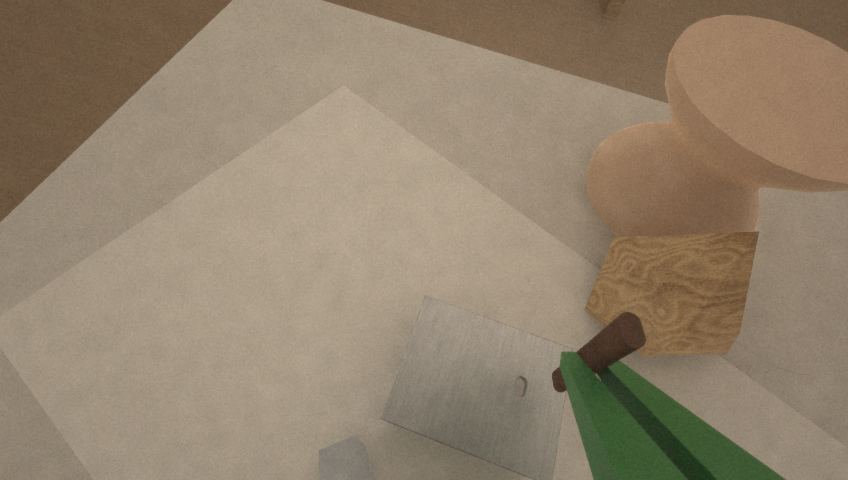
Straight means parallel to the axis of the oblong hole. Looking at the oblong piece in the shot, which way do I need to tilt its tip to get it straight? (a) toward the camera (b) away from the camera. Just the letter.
a

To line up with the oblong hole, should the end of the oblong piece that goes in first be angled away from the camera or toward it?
toward

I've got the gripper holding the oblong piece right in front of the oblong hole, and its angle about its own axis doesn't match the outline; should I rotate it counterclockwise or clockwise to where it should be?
Rotate it 19° clockwise.

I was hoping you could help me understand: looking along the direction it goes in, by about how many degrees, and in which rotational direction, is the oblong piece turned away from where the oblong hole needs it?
19° counterclockwise

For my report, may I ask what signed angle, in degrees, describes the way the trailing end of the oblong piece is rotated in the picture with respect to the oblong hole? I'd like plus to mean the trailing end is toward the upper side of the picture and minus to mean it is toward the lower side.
+5°

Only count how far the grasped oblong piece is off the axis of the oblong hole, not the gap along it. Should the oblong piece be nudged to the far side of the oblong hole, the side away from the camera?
No

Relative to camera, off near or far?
Far
